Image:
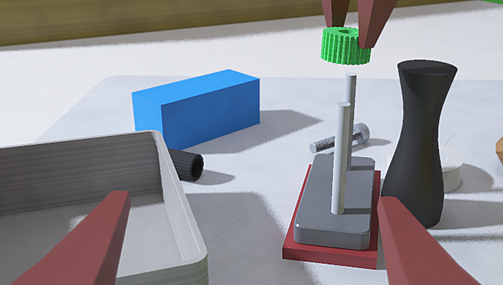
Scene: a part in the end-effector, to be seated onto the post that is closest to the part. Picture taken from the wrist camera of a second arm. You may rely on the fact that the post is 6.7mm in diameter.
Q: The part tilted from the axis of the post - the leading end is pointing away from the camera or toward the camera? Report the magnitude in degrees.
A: Toward, 1°
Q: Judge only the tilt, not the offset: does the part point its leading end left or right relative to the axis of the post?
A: Left
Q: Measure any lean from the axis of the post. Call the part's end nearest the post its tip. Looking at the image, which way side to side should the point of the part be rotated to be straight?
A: Right
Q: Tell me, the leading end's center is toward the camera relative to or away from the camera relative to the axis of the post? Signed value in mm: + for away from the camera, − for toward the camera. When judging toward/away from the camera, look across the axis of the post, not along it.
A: 4
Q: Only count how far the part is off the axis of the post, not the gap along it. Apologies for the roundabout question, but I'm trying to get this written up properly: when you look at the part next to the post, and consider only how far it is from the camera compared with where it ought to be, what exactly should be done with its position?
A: Move it closer to the camera
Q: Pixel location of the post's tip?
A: (343, 103)
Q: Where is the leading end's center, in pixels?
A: (345, 58)
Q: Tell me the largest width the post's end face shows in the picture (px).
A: 14 px
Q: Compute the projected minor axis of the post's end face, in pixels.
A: 4 px
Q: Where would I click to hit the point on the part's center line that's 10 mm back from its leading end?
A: (347, 38)
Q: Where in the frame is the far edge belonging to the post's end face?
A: (343, 101)
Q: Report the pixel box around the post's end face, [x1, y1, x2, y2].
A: [336, 101, 350, 106]
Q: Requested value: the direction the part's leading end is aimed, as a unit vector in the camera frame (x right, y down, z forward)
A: [-0.06, 0.92, 0.38]
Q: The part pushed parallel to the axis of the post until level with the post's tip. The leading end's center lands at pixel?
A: (342, 101)
